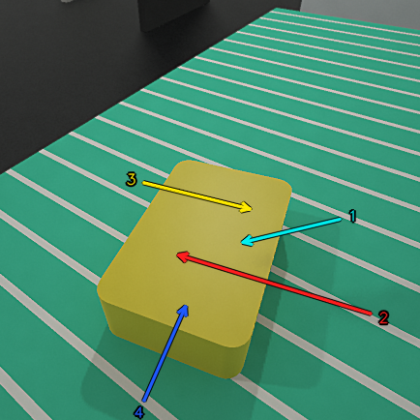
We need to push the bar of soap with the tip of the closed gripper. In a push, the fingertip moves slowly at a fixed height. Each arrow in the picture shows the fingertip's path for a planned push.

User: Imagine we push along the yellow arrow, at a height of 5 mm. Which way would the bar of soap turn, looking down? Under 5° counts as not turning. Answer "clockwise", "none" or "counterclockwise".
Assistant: clockwise

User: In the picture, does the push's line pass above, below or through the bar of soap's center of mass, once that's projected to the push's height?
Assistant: Above it

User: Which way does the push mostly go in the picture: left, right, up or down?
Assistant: right

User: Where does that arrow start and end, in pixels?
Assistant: From (143, 182) to (249, 208)
